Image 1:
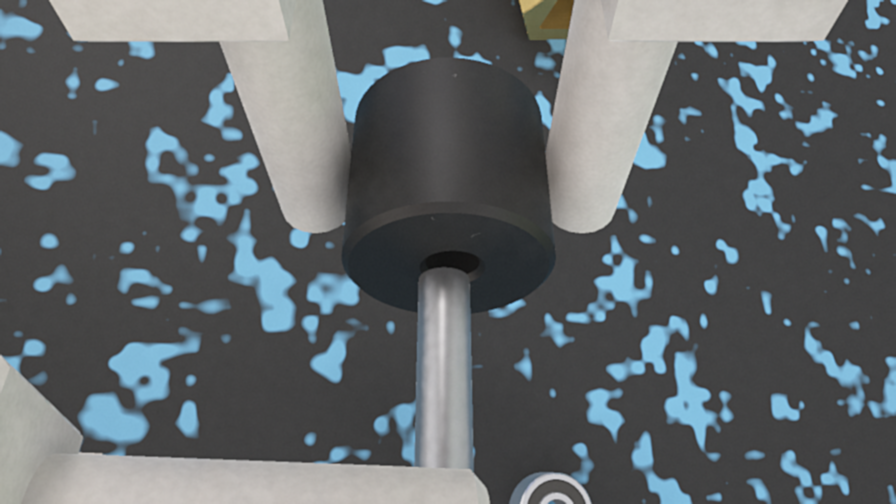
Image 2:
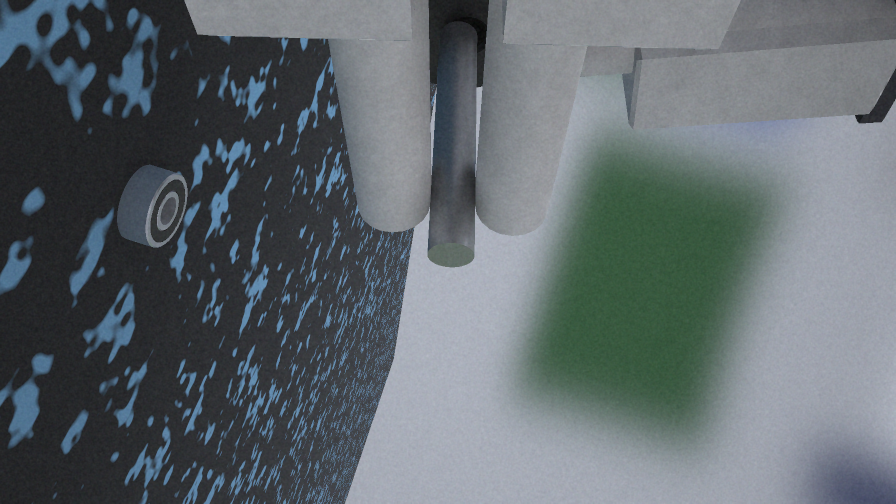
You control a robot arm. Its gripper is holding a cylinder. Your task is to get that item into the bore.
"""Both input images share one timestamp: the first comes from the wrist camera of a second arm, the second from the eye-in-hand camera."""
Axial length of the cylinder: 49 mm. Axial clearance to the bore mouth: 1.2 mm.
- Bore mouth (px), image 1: (452, 268)
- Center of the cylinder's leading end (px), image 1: (444, 280)
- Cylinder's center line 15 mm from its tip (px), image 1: (444, 381)
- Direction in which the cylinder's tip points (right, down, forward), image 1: [0.00, -0.85, 0.53]
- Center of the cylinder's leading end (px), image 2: (458, 36)
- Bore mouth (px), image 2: (466, 36)
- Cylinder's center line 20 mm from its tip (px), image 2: (455, 115)
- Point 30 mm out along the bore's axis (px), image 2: (463, 157)
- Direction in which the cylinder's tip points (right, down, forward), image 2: [0.03, -0.85, 0.52]
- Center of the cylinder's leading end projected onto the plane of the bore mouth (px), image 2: (458, 32)
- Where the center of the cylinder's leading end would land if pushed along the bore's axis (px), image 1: (444, 272)
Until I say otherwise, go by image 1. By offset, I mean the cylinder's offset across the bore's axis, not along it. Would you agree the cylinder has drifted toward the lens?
No
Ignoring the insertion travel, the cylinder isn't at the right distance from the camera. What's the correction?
Bring it closer to the camera.
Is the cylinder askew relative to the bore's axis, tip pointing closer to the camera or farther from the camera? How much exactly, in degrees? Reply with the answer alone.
0.2 deg closer
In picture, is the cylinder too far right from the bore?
No
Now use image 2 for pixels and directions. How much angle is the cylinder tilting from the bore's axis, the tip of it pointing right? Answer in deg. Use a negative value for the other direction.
+0.2
